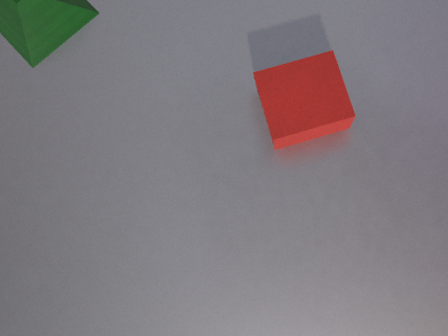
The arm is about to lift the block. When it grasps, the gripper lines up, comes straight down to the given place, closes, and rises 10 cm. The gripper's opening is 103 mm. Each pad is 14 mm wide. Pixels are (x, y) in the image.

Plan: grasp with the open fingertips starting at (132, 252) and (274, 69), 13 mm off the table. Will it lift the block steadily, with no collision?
No.
